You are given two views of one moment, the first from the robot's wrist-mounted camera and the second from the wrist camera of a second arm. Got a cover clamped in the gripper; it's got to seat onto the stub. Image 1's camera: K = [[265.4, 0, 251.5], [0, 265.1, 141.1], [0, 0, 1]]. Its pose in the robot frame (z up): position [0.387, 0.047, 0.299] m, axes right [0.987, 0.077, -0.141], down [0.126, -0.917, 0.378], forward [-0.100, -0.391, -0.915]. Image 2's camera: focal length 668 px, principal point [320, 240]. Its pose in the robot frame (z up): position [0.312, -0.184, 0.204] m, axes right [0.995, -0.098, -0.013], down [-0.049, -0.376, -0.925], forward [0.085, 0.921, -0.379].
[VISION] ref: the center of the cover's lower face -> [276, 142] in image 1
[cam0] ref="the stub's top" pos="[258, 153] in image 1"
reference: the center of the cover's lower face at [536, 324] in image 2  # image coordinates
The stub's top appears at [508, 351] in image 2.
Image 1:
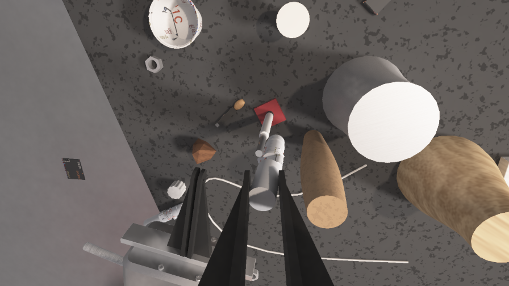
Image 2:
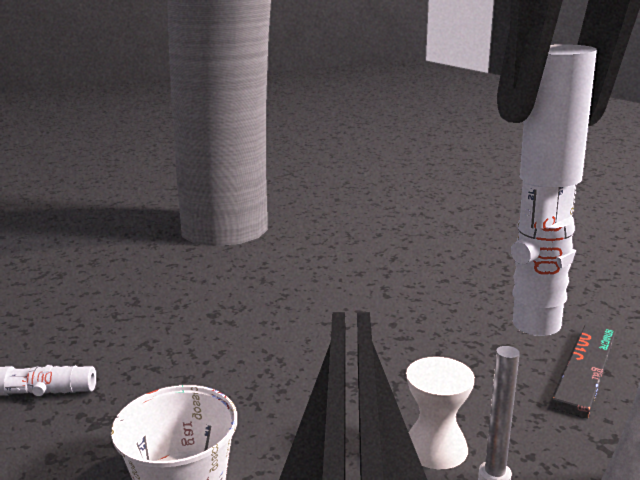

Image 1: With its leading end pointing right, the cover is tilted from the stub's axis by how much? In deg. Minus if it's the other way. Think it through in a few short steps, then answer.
Leading end at [276, 142]
50 mm back along its center line: [267, 176]
If it were straight, that would be at [271, 174]
The difference has a component of 3.3 px left
At about 1.72 px/mm, that's 3.3 / 1.72 = 1.9 mm
Its rear end leans asin(1.9 / 50) = 2° that way, so its leading end points right
Answer: 2
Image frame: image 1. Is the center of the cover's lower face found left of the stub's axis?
no
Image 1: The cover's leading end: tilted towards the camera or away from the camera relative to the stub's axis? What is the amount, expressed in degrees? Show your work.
If it were straight, the cover would be seen about 23° from end-on
It's seen about 24° from end-on
Its rear end leans 24 - 23 = 1° away from the camera, so its leading end points towards the camera
Answer: towards, 1°
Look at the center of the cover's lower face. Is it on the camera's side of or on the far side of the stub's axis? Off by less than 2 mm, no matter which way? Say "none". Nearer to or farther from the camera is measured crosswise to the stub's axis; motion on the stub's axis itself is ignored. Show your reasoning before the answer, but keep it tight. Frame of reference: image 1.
Image 1: leading end at [276, 142], stub at [258, 153]
Image 2: leading end at [536, 324], stub at [508, 351]
Let g be the gap along the axis, d the offset away from image 1's camera, and s the offset to the right in image 1
s ≈ 11.0 mm
In image 1 it looks -11.8 mm out along the axis: 0.44 g + 0.9 d - 0.06 s = -11.8
In image 2 it looks 8.5 mm out along the axis: 0.86 g - 0.49 d + 0.16 s = 8.5
Solving: g = 0.6 mm, d = -12.7 mm
Answer: camera's side
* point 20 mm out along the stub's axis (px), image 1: [255, 165]
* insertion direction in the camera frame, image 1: [0.14, -0.38, 0.91]
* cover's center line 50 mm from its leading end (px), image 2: [553, 146]
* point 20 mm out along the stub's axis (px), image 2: [515, 281]
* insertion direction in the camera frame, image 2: [0.01, 0.93, 0.38]
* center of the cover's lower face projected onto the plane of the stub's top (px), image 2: [536, 326]
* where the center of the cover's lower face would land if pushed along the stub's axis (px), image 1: [276, 141]
